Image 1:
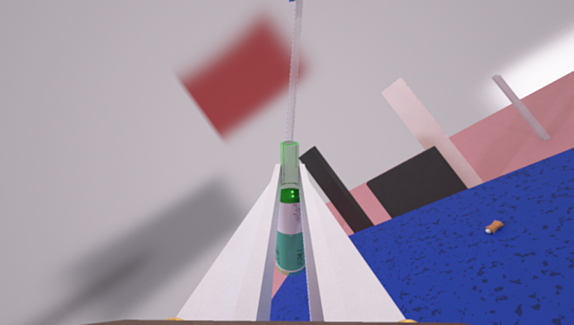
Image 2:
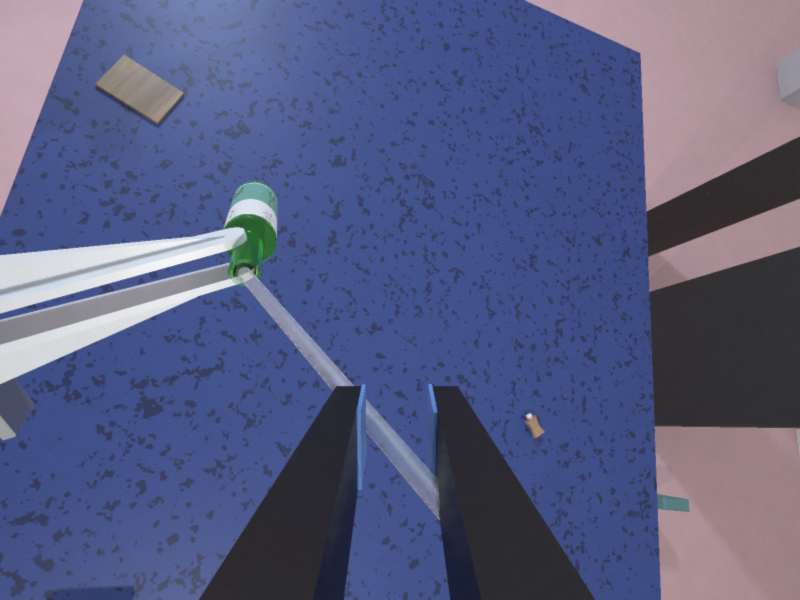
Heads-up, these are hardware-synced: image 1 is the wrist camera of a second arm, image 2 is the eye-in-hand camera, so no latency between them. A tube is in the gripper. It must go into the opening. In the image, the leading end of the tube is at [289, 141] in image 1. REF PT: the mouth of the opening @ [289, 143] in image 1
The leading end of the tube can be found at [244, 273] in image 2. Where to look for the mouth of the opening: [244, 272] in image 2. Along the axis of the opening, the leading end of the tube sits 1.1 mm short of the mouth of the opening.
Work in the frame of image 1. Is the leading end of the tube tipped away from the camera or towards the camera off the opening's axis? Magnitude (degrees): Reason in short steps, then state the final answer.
If it were straight, the tube would be seen about 76° from end-on
It's seen about 97° from end-on
Its tail end leans 97 - 76 = 21° away from the camera, so its leading end points towards the camera
So: 21° towards
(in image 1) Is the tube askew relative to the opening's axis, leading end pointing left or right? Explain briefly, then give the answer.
Leading end at [289, 141]
50 mm back along its center line: [294, 67]
If it were straight, that would be at [288, 59]
The difference has a component of 6.6 px right
At about 1.57 px/mm, that's 6.6 / 1.57 = 4.2 mm
Its tail end leans asin(4.2 / 50) = 5° that way, so its leading end points left
So: left
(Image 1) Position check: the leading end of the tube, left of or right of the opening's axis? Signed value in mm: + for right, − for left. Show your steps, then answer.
Leading end at [289, 141], opening at [289, 143]
Gap along the axis ≈ 1.1 mm
Pushed straight in, it lands at [289, 143]
Its miss has a component of 0.4 px left
Scale that way ≈ 1.49 px/mm
Offset = 0.4 / 1.49 = 0.3 mm
So: -0.3
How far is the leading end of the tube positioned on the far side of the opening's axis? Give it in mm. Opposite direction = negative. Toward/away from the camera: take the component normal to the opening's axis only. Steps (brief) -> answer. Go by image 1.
Image 1: leading end at [289, 141], opening at [289, 143]
Image 2: leading end at [244, 273], opening at [244, 272]
Let g be the gap along the axis, d the offset away from image 1's camera, and s the offset to the right in image 1
s ≈ -0.3 mm
In image 1 it looks 1.1 mm out along the axis: 0.97 g + 0.24 d = 1.1
In image 2 it looks -0.1 mm across the axis (right is positive): 0.89 d + 0.45 s = -0.1
Solving: g = 1.1 mm, d = 0.0 mm
So: 0.0
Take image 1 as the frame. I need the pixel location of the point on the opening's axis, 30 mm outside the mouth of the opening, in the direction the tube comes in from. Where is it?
[288, 96]
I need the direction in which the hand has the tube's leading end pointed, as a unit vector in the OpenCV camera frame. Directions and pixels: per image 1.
[-0.07, 1.00, -0.03]
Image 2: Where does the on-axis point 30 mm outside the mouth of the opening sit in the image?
[238, 307]
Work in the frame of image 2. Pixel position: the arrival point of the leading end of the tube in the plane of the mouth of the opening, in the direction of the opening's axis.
[244, 272]
